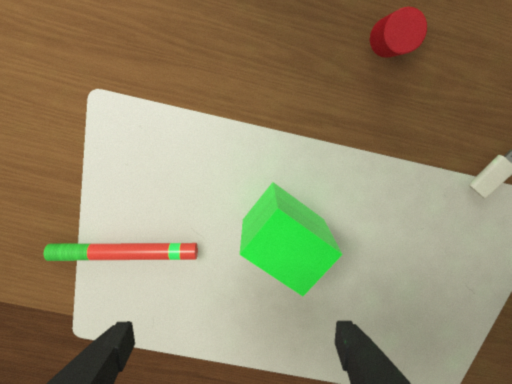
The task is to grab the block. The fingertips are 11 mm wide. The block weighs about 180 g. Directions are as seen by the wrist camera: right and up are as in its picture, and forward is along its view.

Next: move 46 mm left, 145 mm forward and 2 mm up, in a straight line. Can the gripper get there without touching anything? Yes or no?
No

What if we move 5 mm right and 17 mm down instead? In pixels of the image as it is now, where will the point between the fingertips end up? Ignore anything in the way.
[246, 367]

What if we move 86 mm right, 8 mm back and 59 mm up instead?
[424, 209]

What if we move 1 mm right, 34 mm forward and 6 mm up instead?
[240, 296]

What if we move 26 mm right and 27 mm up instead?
[288, 276]
